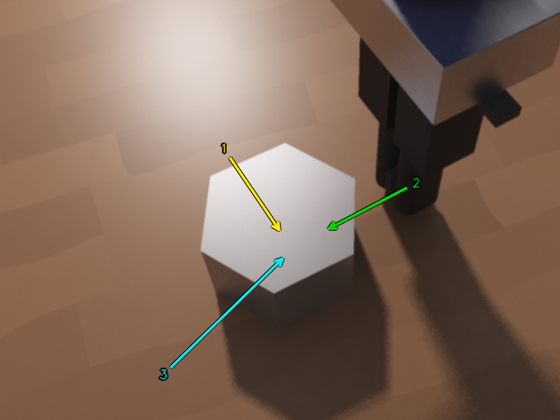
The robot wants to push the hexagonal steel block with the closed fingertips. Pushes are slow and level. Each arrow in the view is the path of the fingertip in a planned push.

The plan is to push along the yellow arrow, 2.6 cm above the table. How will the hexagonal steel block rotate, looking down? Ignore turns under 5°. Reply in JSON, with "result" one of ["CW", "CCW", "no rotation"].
{"result": "no rotation"}
